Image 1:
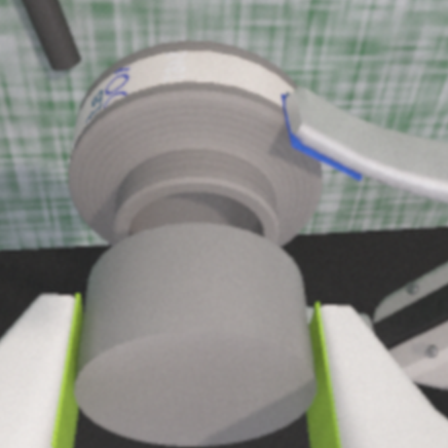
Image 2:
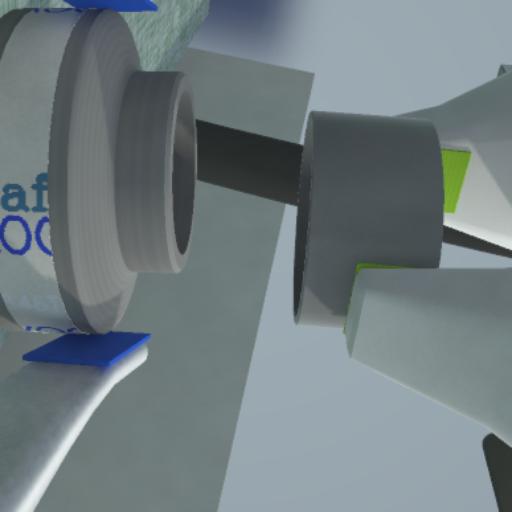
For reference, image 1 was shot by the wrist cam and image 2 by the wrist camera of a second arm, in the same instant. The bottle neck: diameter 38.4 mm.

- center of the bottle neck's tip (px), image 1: (196, 238)
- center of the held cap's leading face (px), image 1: (196, 295)
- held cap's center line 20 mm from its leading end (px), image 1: (197, 385)
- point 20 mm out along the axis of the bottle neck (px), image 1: (196, 311)
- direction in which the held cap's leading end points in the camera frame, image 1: [-0.04, -0.79, 0.61]
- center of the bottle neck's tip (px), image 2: (185, 172)
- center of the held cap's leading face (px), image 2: (302, 216)
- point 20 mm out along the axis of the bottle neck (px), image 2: (289, 174)
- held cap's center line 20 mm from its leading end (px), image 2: (404, 224)
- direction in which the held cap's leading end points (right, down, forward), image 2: [-1.00, -0.08, 0.04]
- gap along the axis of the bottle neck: 23 mm
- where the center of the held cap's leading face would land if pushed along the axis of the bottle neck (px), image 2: (188, 213)
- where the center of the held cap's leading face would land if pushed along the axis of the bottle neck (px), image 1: (196, 209)
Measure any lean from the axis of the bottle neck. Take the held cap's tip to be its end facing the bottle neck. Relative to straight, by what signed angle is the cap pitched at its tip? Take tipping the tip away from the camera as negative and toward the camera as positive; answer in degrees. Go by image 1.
-4°
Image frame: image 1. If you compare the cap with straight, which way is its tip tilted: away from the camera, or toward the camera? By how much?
Away from the camera, 4 degrees
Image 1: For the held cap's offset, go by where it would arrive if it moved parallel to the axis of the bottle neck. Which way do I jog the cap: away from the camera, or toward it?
away
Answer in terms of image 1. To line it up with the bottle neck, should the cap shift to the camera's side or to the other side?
the other side
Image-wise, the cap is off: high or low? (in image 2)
Low
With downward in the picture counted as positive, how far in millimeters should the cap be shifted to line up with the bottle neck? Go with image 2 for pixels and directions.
-8 mm
